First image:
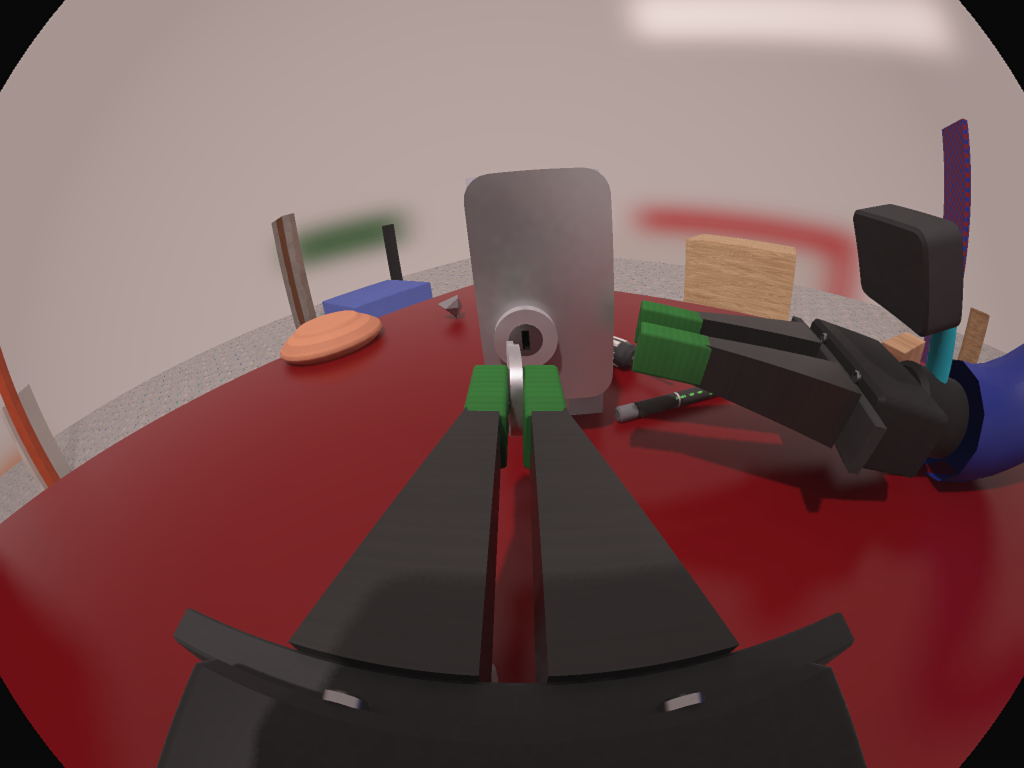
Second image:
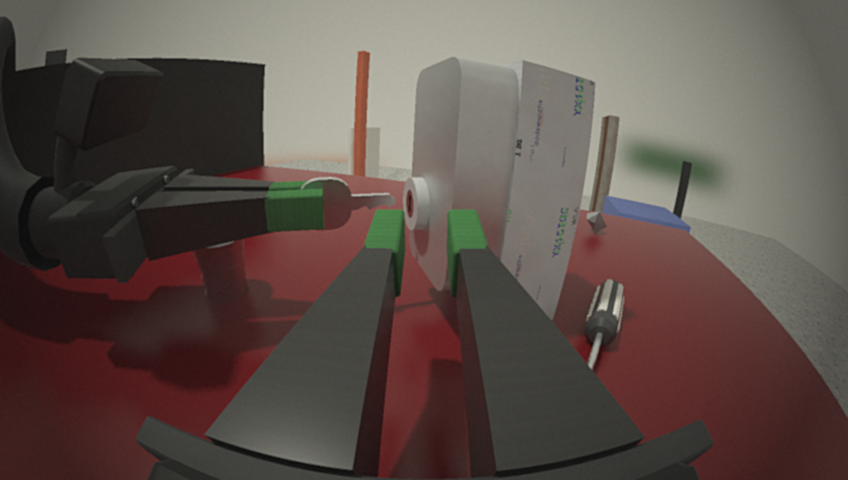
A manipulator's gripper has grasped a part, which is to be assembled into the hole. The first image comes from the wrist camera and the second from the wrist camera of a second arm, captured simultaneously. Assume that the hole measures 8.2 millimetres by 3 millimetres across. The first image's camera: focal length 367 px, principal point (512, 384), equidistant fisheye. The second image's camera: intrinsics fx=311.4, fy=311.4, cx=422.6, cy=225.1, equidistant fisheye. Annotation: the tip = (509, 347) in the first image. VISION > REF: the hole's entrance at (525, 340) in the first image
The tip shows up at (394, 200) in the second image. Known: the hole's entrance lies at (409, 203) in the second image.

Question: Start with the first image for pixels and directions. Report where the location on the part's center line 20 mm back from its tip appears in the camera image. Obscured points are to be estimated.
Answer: (512, 370)
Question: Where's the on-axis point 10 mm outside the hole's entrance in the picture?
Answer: (526, 350)
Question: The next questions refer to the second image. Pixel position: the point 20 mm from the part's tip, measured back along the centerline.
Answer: (354, 202)
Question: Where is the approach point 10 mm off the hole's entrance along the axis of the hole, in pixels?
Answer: (389, 204)
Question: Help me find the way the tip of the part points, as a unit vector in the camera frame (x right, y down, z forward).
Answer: [0.93, -0.07, 0.36]
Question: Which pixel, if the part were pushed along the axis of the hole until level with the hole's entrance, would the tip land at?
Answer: (406, 200)
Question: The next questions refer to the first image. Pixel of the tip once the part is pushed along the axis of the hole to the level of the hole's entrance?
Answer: (509, 341)
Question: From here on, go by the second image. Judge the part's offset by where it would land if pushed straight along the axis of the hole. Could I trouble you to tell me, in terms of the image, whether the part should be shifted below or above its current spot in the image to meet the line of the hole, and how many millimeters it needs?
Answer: Below, 1.6 mm
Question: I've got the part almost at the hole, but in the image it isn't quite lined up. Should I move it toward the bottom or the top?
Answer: bottom
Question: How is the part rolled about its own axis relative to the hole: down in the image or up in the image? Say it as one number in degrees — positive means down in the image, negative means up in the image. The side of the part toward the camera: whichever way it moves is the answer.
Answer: 5
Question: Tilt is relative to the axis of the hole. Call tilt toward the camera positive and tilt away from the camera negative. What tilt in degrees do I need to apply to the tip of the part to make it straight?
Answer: +3°
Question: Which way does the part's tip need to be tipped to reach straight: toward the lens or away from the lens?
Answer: Toward the lens, by 3°.
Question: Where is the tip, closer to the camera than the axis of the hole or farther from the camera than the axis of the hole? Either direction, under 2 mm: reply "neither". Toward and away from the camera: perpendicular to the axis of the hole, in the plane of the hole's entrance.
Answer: farther
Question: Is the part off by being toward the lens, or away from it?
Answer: Away from the lens, 6.1 mm.
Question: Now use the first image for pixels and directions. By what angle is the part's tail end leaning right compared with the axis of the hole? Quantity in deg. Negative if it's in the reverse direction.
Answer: 3
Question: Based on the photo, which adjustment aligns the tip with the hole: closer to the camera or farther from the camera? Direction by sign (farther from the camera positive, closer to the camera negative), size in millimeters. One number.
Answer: -0.5
